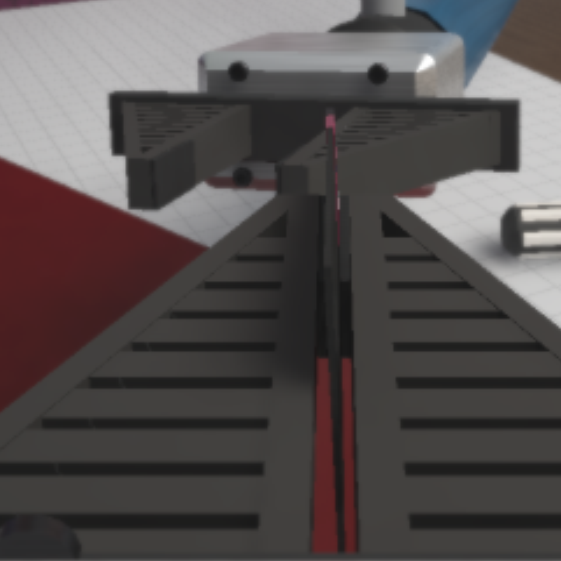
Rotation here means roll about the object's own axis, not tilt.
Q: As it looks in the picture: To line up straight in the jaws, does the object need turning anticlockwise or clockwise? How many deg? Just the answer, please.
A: 3° clockwise
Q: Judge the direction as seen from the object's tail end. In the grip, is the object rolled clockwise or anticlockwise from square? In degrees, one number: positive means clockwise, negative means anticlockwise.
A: -3
